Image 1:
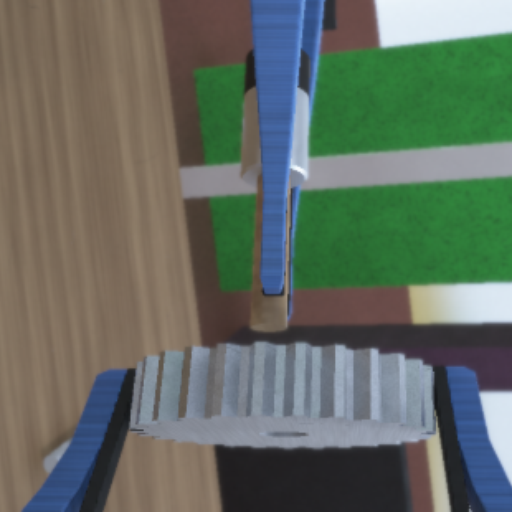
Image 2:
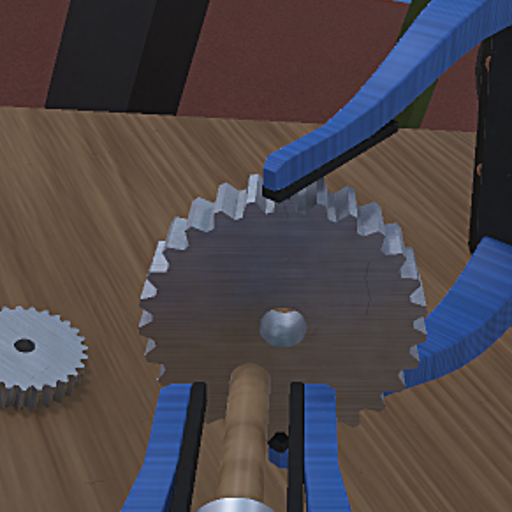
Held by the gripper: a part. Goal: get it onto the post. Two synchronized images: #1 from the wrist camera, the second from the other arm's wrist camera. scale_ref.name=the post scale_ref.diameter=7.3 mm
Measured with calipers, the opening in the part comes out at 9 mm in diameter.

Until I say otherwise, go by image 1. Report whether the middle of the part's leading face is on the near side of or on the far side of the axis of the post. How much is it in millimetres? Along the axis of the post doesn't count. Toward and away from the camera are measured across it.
Near side, 6.0 mm
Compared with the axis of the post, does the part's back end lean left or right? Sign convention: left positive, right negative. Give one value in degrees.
+0.9
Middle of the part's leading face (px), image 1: [286, 372]
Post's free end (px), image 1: [268, 327]
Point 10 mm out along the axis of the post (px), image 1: [266, 381]
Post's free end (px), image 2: [250, 379]
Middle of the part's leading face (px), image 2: [282, 327]
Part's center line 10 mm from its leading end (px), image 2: [284, 296]
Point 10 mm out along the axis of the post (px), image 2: [253, 343]
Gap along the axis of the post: 9.3 mm
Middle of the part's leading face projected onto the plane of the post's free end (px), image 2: [281, 361]
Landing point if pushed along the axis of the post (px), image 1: [287, 321]
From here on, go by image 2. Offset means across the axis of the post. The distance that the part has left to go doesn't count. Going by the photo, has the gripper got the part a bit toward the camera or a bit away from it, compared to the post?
A bit toward the camera, 4.5 mm.
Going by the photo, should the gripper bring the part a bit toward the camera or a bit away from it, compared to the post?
A bit away from the camera, 4.5 mm.
